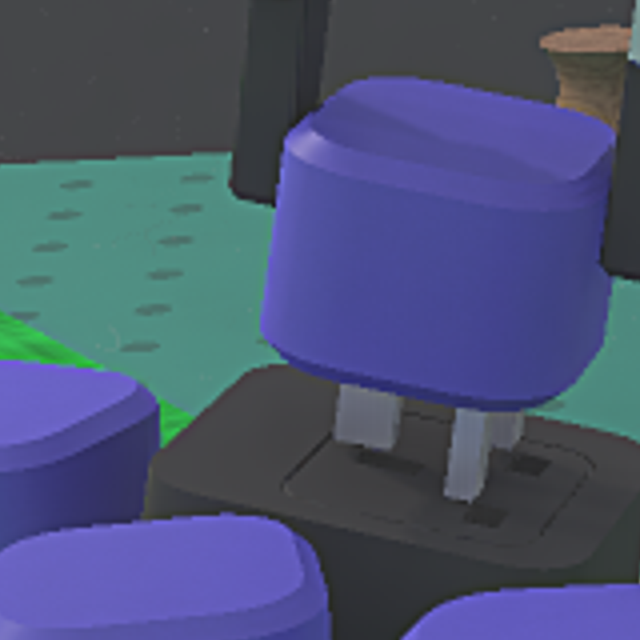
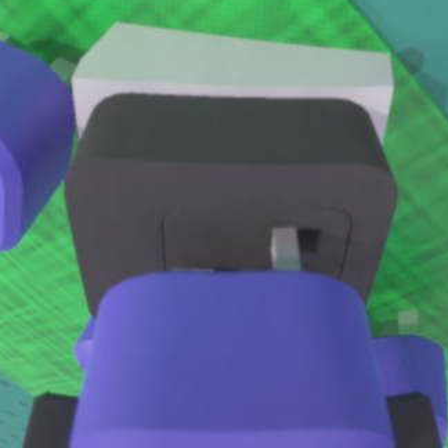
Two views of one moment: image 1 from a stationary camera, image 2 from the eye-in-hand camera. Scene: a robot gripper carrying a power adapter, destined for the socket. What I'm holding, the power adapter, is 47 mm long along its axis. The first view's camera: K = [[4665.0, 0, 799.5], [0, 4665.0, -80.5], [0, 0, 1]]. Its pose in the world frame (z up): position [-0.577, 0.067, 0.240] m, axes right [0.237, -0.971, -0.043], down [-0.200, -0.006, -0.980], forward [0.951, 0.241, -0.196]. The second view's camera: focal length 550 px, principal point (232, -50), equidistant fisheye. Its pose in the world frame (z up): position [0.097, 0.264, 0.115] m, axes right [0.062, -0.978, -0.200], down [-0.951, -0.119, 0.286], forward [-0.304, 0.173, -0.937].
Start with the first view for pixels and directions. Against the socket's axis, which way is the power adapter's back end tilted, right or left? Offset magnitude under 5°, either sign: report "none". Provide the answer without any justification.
none
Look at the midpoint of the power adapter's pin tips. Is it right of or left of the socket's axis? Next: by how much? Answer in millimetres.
Left, 3.7 mm
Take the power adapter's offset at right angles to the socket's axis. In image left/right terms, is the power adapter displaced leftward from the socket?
Yes
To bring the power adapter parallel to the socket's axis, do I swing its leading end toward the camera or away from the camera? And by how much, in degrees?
0°
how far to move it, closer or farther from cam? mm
closer, 3.4 mm
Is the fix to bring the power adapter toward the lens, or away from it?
Toward the lens, 3.4 mm.
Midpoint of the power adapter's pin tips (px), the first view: (416, 454)
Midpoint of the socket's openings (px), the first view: (441, 474)
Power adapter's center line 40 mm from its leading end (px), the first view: (456, 179)
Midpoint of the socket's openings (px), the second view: (253, 276)
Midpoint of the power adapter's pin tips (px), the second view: (231, 273)
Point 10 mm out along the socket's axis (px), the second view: (255, 315)
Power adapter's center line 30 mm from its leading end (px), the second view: (232, 405)
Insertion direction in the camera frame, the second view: [0.00, -0.30, 0.95]
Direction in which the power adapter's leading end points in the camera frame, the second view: [0.00, -0.30, 0.95]
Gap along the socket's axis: 1.2 mm
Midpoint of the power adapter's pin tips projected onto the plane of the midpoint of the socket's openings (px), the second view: (231, 269)
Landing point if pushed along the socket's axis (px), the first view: (415, 462)
